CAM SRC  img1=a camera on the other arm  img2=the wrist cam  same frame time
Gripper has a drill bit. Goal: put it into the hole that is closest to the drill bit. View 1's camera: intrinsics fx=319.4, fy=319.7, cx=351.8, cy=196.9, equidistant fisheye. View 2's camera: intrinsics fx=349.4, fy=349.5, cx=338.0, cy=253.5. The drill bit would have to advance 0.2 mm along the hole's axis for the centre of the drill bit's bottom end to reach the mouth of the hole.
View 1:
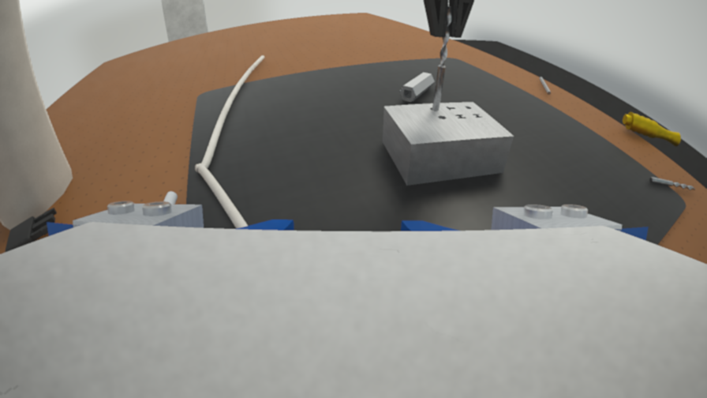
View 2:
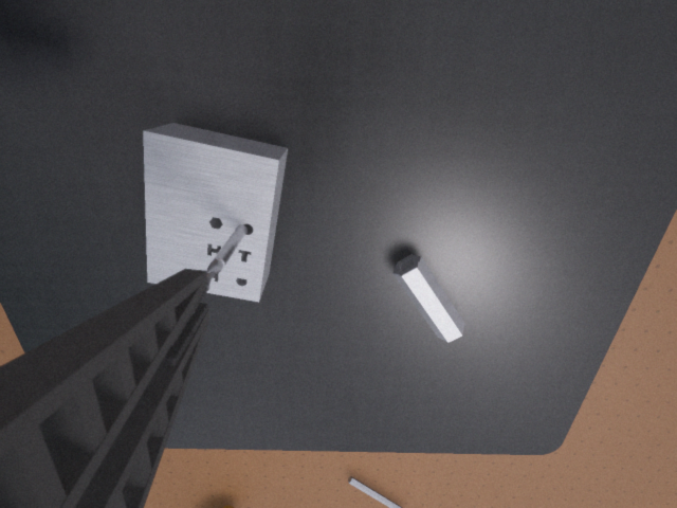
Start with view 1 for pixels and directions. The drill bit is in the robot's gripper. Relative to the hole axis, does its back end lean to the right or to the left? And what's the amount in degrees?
2 deg right
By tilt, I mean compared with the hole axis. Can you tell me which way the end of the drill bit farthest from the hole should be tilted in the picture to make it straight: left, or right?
Left
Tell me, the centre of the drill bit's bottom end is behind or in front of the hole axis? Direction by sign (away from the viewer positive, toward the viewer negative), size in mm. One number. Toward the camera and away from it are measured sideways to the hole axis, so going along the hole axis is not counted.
-1.5
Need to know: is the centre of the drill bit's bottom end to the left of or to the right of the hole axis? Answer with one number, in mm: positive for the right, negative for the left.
1.0
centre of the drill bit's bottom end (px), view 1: (435, 109)
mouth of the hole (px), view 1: (433, 109)
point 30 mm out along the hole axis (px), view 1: (438, 60)
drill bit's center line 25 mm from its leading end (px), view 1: (441, 69)
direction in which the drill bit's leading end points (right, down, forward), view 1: [-0.02, 0.76, 0.65]
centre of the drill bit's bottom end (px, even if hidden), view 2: (242, 229)
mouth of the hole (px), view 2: (247, 229)
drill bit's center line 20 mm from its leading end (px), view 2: (225, 253)
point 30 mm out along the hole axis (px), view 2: (224, 267)
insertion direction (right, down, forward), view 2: [0.00, -0.45, 0.89]
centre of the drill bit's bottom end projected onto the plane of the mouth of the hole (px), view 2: (242, 229)
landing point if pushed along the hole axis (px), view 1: (435, 110)
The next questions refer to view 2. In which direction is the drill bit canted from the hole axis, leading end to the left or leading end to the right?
right
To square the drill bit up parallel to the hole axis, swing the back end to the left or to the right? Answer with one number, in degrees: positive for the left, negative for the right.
-2
